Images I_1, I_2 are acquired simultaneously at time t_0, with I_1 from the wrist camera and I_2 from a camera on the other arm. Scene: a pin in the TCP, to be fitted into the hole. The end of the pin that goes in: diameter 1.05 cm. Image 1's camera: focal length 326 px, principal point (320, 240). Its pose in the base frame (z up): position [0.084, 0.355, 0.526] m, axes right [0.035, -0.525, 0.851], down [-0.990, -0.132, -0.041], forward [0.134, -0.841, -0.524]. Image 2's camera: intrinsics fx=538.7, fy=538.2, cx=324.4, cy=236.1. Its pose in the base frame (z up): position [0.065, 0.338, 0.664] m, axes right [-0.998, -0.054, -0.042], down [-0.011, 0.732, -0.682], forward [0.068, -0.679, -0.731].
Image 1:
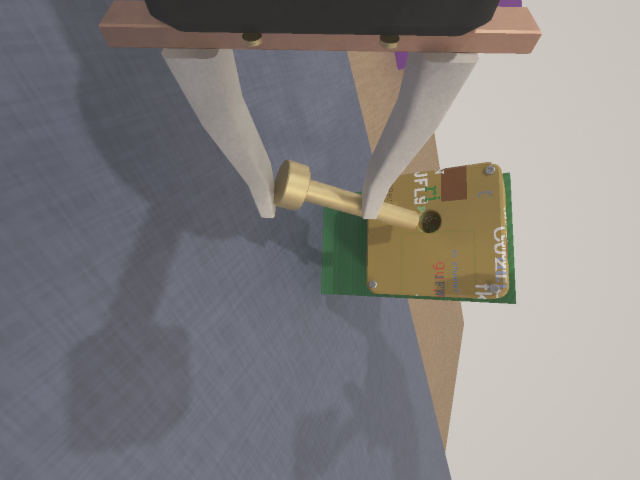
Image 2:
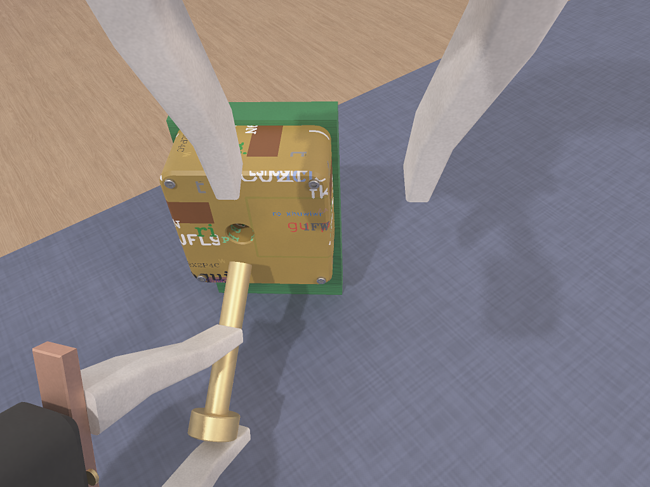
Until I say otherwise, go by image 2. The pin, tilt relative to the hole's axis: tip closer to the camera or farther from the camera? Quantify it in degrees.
Closer, 33°

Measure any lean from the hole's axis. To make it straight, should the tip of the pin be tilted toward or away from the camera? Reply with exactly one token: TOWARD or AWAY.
AWAY

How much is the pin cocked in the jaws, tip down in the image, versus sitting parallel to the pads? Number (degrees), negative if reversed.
-64

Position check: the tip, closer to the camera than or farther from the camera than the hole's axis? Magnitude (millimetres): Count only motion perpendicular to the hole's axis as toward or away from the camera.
Farther, 4.8 mm

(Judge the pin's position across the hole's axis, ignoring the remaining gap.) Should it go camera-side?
Yes.
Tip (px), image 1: (412, 220)
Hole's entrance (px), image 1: (428, 221)
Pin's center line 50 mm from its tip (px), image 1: (332, 197)
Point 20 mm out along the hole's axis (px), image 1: (419, 214)
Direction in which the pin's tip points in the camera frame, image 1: [0.89, 0.20, 0.40]
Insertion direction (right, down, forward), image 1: [0.52, 0.13, 0.84]
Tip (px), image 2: (240, 263)
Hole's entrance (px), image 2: (240, 234)
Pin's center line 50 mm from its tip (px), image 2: (222, 373)
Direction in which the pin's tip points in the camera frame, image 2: [0.14, -0.98, 0.17]
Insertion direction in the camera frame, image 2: [0.05, -0.73, 0.68]
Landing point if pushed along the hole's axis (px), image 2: (245, 242)
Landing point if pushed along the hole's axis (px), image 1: (419, 224)

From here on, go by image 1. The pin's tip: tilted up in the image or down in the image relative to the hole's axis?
Down

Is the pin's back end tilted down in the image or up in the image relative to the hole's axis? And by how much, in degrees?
Up, 8°
